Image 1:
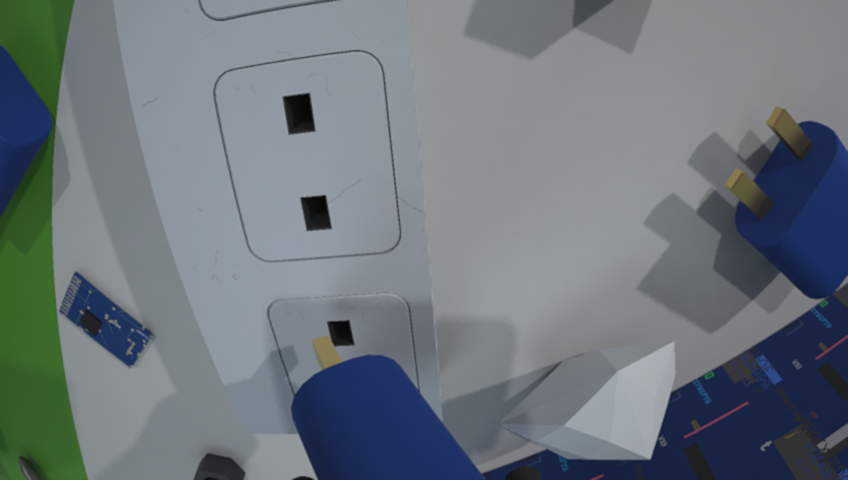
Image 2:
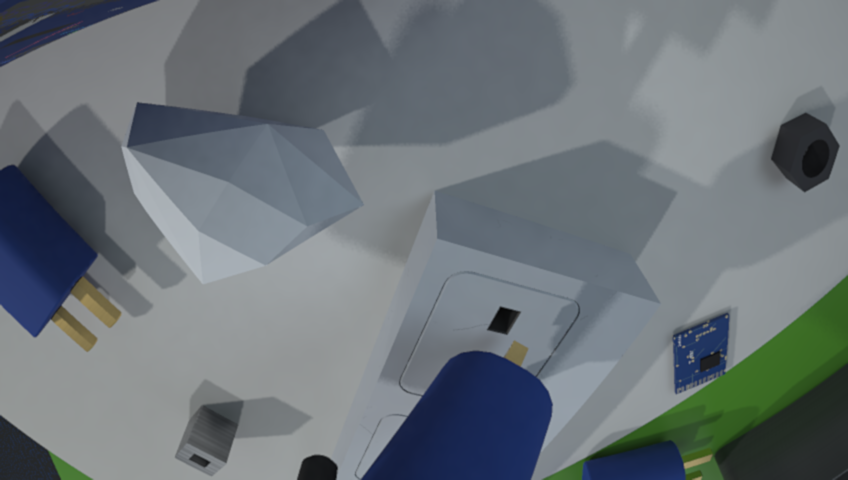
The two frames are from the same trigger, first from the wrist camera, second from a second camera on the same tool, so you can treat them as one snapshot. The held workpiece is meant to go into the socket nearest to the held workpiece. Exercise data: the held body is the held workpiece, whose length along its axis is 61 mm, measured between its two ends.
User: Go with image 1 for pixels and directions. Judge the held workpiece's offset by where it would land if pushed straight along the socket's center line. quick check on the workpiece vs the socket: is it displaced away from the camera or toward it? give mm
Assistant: toward the camera, 1.6 mm
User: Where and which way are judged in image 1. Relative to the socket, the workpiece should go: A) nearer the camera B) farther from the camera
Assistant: B
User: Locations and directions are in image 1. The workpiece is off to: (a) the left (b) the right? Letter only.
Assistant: a
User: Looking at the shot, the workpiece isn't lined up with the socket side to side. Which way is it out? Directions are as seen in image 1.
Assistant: Left
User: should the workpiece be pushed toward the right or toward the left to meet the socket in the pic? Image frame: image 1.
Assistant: toward the right
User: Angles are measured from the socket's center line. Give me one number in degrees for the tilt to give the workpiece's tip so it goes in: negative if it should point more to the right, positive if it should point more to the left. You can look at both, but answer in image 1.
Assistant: -26°
